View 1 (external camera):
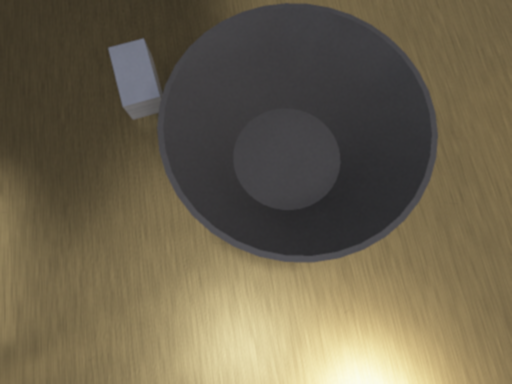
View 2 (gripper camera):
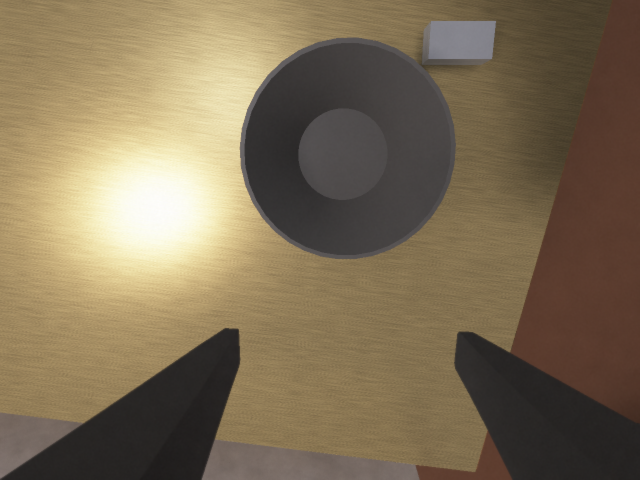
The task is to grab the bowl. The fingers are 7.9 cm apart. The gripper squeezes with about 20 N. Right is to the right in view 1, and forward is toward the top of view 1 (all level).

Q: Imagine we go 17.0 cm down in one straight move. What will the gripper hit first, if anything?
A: The bowl
